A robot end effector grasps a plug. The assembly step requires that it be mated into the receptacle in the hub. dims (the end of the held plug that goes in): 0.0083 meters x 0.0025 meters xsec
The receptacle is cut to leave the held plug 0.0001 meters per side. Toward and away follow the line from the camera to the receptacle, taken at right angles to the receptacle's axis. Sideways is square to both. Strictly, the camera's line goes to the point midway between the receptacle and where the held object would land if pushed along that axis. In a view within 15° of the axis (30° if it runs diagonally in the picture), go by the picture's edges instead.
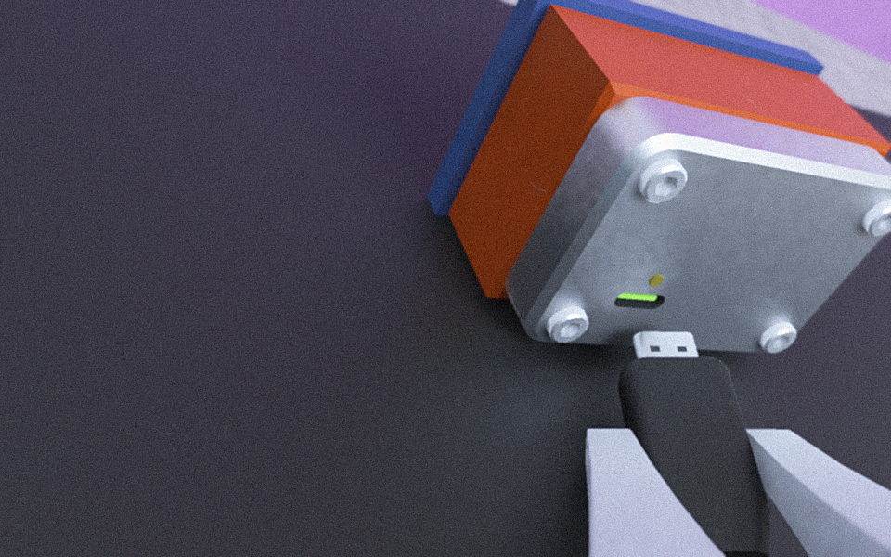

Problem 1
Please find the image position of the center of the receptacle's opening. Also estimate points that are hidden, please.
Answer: (639, 301)

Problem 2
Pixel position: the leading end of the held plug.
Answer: (662, 336)

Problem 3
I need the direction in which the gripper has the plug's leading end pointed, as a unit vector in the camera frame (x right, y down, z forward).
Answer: [0.00, -0.70, 0.71]

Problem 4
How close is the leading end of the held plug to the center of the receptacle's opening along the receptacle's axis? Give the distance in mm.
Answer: 4.0 mm

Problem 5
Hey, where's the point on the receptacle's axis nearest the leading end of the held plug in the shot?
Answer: (652, 321)

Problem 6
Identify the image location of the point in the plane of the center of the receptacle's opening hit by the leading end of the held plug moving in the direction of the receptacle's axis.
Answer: (649, 316)

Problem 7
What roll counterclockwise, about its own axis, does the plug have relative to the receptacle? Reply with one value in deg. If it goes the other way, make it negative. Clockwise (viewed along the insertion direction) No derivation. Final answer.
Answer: +22.4

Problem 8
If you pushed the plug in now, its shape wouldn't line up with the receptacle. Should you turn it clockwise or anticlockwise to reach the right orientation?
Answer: Turn it clockwise.

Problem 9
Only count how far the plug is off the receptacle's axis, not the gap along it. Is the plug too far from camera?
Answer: Yes

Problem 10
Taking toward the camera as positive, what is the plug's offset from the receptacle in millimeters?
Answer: -4.6 mm

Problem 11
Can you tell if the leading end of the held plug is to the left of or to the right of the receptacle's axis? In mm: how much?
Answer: 0.0 mm

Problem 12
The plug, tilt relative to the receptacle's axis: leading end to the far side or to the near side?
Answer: far side

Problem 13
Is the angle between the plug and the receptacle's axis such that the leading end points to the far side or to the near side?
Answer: far side

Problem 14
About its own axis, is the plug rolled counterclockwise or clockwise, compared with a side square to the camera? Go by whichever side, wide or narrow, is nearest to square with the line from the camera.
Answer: clockwise

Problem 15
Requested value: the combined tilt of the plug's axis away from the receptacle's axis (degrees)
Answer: 17.1°
